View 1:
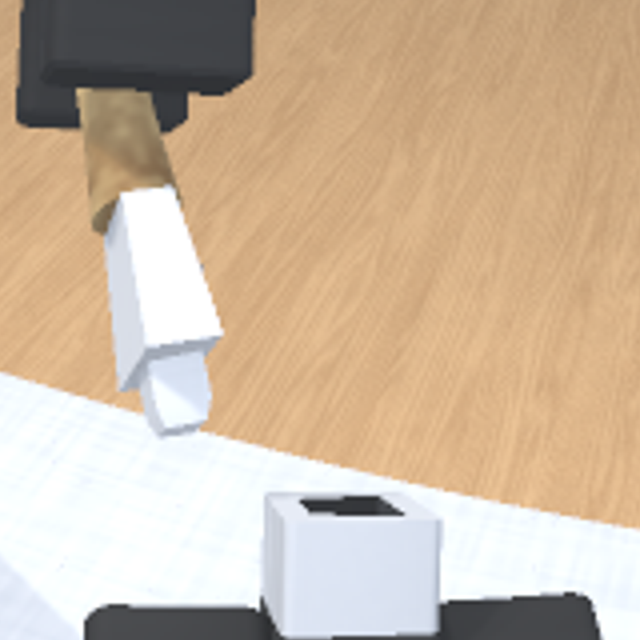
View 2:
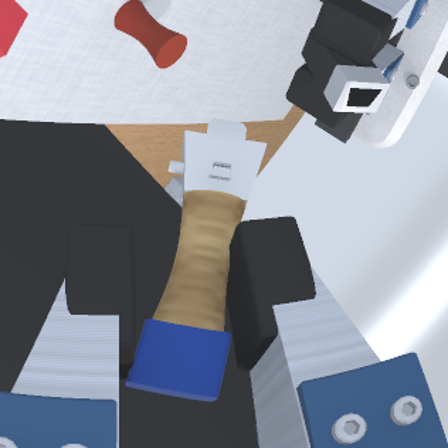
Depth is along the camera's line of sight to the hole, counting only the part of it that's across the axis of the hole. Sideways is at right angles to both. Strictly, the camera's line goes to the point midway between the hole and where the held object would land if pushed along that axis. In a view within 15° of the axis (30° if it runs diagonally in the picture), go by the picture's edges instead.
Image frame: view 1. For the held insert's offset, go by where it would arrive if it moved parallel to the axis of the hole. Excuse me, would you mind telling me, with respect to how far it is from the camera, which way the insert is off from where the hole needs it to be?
Too far from the camera
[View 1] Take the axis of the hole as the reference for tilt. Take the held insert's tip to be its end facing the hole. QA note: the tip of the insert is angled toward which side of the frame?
Right
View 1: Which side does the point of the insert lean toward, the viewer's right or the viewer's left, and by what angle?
The viewer's right, 14°
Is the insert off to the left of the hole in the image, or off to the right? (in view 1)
It's off to the left.
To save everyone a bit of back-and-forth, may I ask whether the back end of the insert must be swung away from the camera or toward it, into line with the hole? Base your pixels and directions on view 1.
Toward
